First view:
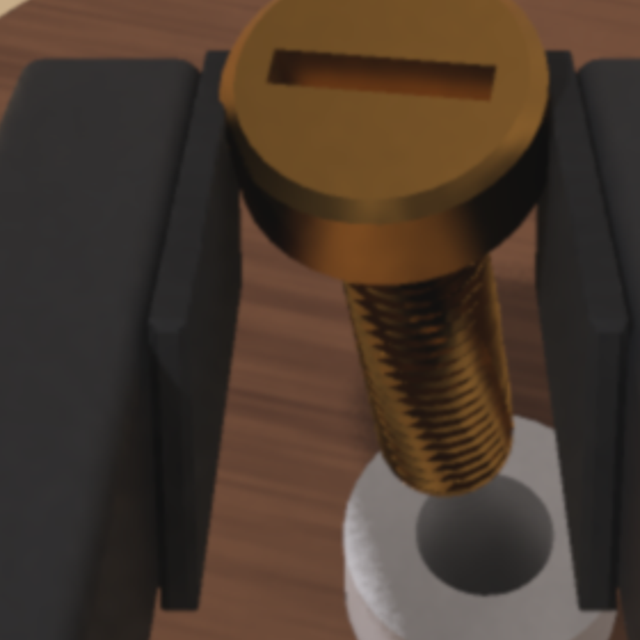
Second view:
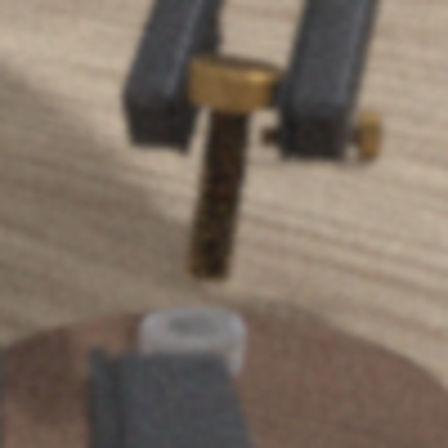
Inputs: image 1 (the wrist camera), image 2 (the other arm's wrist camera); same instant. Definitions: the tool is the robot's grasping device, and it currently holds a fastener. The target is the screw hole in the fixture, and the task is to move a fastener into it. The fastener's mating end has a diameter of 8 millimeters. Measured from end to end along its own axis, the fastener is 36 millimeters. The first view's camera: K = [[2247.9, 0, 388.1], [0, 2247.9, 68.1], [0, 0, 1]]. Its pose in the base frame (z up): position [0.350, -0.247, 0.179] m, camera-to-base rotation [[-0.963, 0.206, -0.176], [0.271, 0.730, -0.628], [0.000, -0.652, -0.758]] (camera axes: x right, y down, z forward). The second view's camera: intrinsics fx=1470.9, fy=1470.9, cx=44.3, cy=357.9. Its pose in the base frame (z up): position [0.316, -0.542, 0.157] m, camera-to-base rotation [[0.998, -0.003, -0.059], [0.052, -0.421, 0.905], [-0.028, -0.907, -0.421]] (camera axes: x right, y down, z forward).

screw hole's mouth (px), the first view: [484, 532]
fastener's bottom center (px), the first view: [447, 438]
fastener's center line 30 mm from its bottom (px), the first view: [393, 144]
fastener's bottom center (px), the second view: [207, 275]
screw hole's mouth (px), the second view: [192, 326]
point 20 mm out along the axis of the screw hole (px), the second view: [194, 214]
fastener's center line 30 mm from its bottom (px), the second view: [233, 98]
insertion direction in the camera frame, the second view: [0.03, 0.91, 0.42]
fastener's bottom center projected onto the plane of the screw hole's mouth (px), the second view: [205, 329]
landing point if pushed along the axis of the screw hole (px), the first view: [444, 522]

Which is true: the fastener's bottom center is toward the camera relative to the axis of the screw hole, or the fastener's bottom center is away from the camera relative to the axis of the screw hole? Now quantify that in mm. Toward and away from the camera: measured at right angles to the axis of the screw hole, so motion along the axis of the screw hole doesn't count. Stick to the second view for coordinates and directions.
toward, 1.3 mm

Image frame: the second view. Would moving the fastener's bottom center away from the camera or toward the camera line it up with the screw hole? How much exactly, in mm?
away, 1.3 mm

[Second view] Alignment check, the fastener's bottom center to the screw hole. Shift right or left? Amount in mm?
left, 2.2 mm

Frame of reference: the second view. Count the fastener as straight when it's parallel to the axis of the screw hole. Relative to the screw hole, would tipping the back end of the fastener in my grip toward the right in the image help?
No

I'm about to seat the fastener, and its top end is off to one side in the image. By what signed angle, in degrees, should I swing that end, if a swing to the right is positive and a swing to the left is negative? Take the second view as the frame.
-7°

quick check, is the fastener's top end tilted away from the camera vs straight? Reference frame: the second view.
yes

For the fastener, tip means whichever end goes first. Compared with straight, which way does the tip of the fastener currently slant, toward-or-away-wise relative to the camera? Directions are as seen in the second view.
Toward the camera

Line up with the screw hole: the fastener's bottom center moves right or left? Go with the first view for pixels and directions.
right

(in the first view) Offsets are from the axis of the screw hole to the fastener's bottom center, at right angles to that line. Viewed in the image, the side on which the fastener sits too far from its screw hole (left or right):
Left
